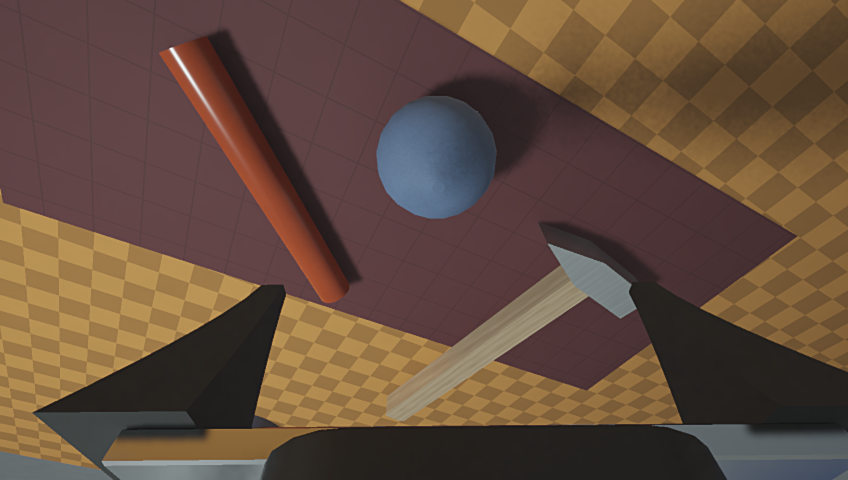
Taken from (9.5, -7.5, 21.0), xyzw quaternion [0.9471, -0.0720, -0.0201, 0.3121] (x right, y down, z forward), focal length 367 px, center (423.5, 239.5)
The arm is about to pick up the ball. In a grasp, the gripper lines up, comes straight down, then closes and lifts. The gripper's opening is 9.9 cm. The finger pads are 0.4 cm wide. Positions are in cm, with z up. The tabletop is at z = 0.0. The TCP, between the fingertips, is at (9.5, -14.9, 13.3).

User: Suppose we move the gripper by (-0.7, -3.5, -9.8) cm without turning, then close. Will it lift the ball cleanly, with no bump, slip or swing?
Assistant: No.

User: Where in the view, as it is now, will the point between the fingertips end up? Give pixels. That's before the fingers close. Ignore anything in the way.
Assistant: (436, 212)

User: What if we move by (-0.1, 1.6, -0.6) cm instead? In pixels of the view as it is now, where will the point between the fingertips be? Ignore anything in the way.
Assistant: (447, 229)

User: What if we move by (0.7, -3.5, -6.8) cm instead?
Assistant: (468, 240)

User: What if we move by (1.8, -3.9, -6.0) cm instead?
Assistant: (493, 253)

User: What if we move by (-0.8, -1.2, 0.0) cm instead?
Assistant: (437, 318)

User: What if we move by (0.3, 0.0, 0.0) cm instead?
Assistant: (467, 286)

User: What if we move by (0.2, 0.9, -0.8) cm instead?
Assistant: (458, 244)

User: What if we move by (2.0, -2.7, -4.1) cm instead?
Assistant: (503, 258)

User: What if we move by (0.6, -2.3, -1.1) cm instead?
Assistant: (479, 312)
